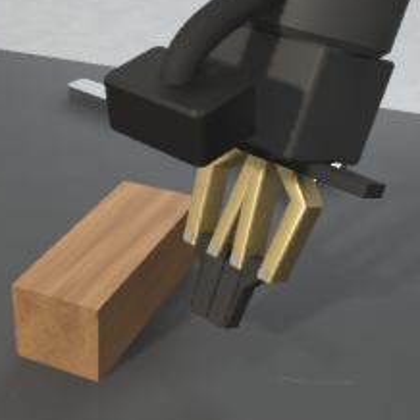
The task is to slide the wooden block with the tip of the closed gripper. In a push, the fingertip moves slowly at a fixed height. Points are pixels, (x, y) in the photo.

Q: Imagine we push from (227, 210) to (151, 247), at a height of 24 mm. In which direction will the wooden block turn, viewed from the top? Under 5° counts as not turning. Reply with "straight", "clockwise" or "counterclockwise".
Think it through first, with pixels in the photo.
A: In the photo, it goes mostly left.
The center of mass is at (112, 272). Projected to the push's height, it's at (112, 265).
The push's line passes through the center of mass.
Pushing left, through the center of mass, slides it with almost no turn.
Answer: straight
